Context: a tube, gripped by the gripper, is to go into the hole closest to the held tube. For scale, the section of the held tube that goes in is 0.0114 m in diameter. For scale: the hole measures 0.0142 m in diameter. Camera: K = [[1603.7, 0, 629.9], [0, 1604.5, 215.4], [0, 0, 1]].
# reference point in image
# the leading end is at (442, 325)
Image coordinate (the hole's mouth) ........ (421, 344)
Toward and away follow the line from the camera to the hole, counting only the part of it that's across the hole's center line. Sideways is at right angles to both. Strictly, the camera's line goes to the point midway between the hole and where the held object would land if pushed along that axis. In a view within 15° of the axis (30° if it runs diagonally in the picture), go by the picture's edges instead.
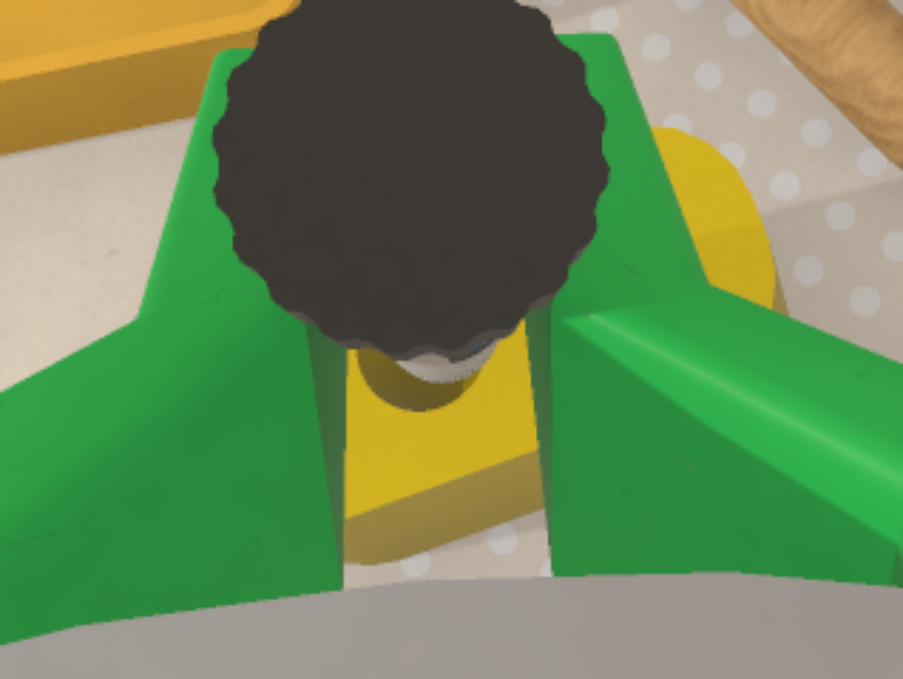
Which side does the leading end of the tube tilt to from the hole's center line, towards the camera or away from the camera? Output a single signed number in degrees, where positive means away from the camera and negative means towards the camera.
15

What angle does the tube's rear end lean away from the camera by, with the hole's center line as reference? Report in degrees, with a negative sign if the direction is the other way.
-15

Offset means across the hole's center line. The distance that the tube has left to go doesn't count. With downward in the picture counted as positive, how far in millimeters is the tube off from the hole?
-2.7 mm

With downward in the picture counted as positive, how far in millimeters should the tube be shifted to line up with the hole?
+2.7 mm

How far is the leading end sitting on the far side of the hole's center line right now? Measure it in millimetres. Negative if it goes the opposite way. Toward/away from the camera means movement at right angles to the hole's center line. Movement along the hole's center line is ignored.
-3.9

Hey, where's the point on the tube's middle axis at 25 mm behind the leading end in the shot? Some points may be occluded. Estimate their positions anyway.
(439, 308)

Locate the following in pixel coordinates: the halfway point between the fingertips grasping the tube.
(428, 200)

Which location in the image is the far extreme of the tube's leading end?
(398, 299)

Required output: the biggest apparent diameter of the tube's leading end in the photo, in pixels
104

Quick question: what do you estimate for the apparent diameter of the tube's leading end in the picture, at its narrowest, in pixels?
102

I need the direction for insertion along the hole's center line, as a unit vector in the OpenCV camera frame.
[0.14, 0.23, 0.96]

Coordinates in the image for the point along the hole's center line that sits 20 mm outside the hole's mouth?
(364, 312)

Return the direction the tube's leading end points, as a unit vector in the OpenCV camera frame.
[-0.11, 0.13, 0.99]
